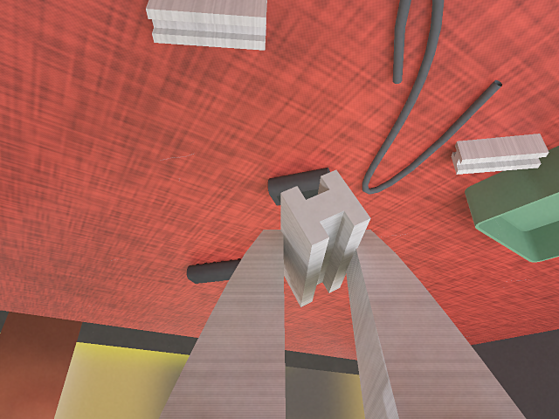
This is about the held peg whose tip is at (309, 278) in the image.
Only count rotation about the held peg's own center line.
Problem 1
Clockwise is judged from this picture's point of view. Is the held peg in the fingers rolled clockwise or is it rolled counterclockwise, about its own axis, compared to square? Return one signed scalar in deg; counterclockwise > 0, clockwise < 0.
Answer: 26
